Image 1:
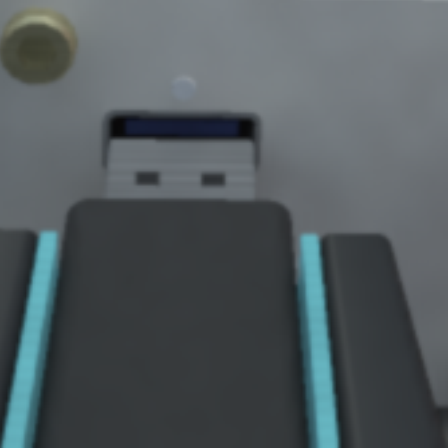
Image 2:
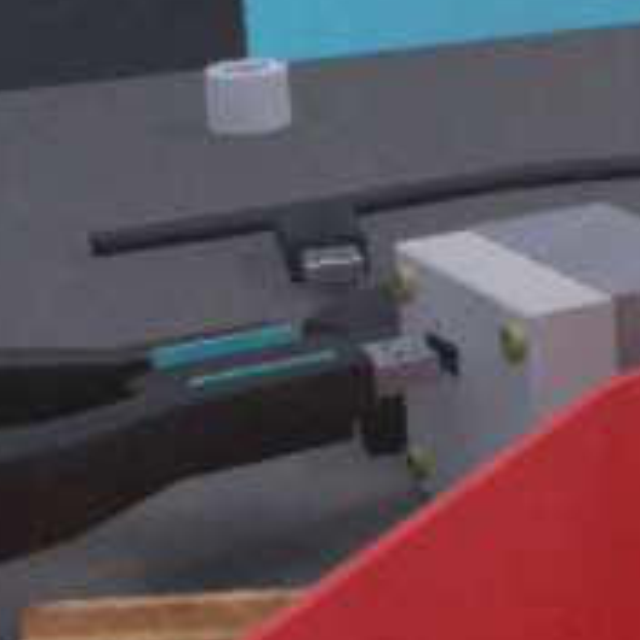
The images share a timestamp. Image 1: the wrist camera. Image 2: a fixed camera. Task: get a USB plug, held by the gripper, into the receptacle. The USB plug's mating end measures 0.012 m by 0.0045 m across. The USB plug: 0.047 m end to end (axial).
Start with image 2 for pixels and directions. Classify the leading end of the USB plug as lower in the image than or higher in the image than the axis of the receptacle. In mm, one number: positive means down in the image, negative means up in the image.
0.0
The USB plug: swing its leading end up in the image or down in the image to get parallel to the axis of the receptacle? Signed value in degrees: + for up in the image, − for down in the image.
0
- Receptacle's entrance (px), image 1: (181, 142)
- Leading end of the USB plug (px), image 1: (180, 162)
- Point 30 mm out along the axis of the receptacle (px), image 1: (172, 395)
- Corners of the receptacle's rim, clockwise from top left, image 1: (109, 115), (255, 117), (253, 169), (107, 167)
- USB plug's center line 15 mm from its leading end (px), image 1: (177, 279)
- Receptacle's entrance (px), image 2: (442, 354)
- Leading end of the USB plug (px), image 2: (425, 357)
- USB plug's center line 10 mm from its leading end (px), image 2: (368, 369)
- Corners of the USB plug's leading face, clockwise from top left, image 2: (409, 335), (440, 353), (442, 379), (411, 361)
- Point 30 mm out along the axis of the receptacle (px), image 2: (266, 390)
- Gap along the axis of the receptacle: 3.0 mm
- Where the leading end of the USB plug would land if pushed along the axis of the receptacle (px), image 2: (442, 354)
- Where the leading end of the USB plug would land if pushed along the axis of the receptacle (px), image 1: (181, 142)
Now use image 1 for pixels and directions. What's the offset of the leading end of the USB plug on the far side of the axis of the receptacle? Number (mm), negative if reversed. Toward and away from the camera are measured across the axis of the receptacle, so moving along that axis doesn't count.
0.0
